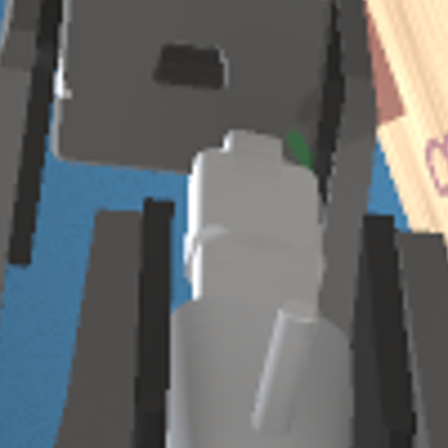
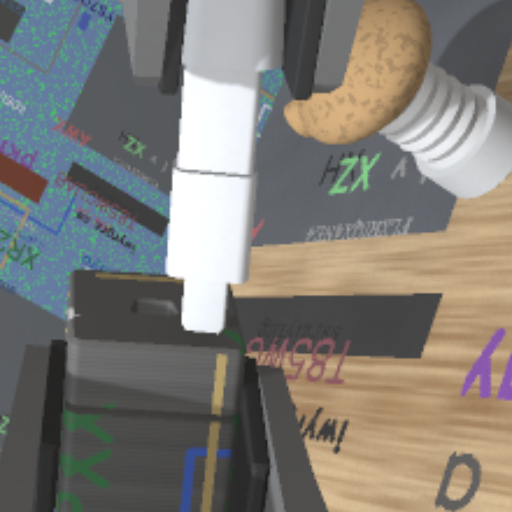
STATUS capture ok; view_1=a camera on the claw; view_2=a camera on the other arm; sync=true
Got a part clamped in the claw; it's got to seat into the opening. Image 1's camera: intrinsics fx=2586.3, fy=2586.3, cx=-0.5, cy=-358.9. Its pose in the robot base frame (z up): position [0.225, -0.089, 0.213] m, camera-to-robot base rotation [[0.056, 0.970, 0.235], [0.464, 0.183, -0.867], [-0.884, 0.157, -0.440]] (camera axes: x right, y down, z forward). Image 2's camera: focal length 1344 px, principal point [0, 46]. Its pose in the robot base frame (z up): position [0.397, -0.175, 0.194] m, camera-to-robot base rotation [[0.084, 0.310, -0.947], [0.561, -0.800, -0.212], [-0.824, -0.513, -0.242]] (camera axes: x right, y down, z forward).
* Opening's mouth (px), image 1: [191, 66]
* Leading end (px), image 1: [252, 147]
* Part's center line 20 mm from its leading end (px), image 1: [255, 307]
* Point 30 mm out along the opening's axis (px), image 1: [191, 314]
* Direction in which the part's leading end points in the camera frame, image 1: [0.09, -0.23, 0.97]
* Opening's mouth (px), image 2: [153, 306]
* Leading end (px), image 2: [202, 326]
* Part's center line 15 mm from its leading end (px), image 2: [214, 173]
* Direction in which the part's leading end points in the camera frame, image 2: [-0.03, 0.95, 0.30]
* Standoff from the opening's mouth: 0.7 mm
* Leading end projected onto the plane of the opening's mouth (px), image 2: [202, 333]
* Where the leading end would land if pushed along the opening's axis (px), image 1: [252, 142]
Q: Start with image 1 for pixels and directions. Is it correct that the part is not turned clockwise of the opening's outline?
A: No
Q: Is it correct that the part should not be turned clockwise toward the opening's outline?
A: Yes
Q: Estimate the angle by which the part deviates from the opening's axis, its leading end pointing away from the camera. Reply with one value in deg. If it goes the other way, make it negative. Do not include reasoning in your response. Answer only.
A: 1
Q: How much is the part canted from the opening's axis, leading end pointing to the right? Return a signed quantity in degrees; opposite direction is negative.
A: 1
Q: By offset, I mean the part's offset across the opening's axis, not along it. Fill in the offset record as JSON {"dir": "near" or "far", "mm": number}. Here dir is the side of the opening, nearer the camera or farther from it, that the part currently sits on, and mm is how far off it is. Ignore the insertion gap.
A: {"dir": "far", "mm": 4.9}
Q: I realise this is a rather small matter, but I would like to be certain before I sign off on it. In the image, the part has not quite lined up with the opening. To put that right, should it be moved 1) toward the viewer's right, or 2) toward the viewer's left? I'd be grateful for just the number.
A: 2
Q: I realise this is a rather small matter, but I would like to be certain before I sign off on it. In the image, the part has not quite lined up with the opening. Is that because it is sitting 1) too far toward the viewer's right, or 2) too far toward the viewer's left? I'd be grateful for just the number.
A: 1
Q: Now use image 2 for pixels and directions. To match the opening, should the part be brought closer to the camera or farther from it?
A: Farther
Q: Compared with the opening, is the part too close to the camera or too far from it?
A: Too close
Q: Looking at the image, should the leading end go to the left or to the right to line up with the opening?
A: Left
